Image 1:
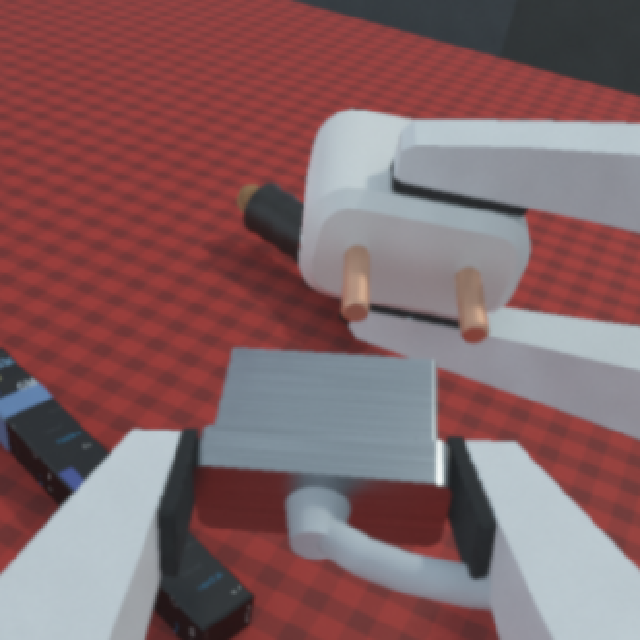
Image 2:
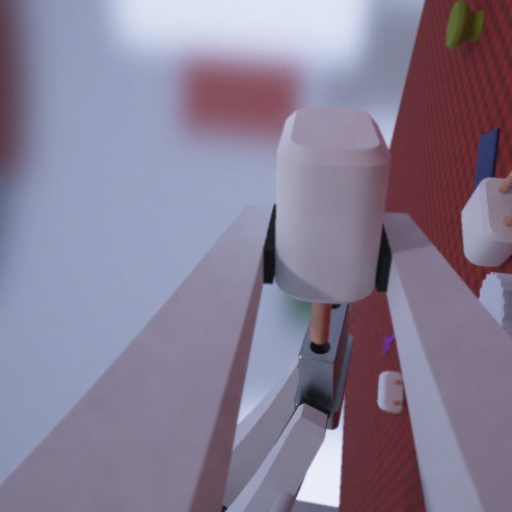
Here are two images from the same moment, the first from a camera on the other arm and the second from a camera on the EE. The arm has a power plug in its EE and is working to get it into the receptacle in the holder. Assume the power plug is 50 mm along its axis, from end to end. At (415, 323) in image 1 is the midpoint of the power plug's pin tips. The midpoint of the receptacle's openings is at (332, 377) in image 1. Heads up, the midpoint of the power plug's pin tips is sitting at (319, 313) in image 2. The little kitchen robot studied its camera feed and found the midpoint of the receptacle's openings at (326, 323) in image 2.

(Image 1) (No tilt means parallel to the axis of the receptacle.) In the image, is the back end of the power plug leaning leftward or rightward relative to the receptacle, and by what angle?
Leftward, 2.2°
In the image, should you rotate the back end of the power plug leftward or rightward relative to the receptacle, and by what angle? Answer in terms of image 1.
Rightward, 2.2°
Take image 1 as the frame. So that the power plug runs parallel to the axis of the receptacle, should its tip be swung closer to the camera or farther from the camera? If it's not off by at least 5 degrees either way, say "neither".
neither
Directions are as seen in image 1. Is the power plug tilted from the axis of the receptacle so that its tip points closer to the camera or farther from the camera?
closer
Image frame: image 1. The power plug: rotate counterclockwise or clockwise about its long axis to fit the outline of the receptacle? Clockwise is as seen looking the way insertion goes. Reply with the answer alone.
clockwise
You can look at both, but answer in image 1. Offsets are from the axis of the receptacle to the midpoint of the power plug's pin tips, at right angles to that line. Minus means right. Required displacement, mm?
11.9 mm
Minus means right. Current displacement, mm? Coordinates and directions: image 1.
-11.9 mm
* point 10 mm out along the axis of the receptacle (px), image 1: (337, 333)
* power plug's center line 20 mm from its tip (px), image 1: (411, 252)
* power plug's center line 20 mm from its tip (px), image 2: (324, 246)
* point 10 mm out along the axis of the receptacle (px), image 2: (327, 296)
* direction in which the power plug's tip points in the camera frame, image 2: [-0.02, 0.91, 0.41]
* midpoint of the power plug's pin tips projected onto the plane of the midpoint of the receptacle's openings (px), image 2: (318, 352)
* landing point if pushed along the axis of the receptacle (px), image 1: (414, 383)
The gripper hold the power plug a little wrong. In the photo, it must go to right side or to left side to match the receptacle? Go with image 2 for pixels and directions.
Right side
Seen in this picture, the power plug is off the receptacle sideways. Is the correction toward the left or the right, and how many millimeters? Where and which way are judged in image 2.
Toward the right, 1.9 mm
